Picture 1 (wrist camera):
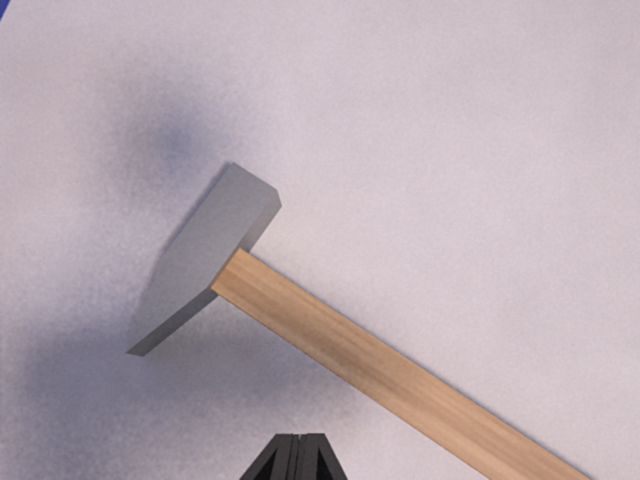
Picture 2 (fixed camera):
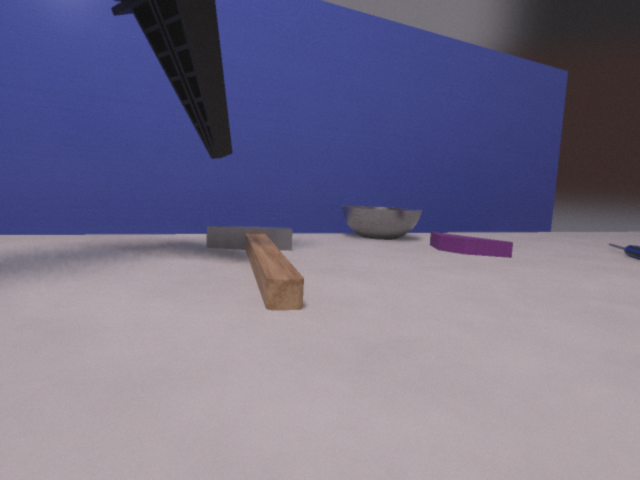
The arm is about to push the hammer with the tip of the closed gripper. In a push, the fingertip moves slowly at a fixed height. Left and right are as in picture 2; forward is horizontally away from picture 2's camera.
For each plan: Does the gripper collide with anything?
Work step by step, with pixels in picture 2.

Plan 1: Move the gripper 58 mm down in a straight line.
Path of the gripper's tip: [222, 156] to [220, 230]
Height above the table: 83 mm to 24 mm
Nothing is in the way.
Answer: No
